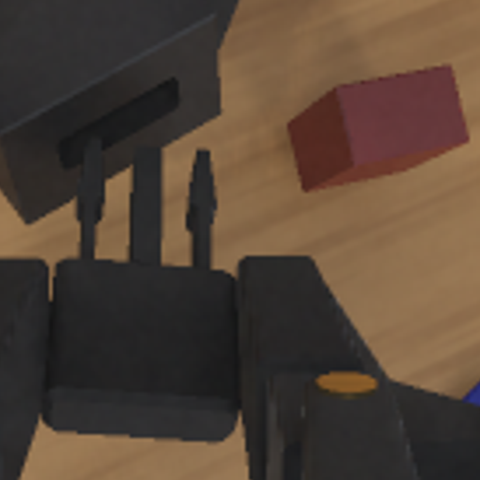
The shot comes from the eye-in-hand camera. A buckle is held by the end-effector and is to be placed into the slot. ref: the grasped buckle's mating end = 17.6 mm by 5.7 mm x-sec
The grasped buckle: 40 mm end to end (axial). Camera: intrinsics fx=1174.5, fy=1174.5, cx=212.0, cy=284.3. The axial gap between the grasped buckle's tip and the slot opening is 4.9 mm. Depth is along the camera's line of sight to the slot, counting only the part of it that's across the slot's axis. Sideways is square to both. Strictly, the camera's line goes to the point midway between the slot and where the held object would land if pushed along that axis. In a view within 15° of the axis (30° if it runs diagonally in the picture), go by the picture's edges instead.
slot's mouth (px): (120, 124)
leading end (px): (146, 158)
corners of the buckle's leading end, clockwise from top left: (87, 137), (210, 149), (203, 179), (84, 167)
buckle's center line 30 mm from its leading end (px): (142, 347)
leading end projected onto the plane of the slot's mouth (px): (126, 134)
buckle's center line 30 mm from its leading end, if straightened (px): (284, 321)
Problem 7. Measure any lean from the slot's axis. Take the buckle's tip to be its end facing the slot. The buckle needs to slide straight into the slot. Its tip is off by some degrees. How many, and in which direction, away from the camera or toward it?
20 degrees, away from the camera.
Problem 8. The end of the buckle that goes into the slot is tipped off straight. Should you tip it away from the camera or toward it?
toward
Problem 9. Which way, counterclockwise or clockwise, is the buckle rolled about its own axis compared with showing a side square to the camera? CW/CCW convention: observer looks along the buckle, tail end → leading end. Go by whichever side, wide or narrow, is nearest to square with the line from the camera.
clockwise
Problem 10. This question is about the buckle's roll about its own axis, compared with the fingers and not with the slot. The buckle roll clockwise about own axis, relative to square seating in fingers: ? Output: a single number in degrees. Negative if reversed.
9
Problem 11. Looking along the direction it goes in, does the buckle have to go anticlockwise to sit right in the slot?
Yes
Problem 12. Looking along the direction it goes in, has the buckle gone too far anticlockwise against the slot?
No
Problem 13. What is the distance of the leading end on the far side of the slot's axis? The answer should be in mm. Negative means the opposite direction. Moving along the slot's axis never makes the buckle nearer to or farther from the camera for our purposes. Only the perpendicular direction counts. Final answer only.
2.7
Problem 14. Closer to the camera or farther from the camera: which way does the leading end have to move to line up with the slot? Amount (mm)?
closer, 2.7 mm
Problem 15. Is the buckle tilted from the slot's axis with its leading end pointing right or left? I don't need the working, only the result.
right
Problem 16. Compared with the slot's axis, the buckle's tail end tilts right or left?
left
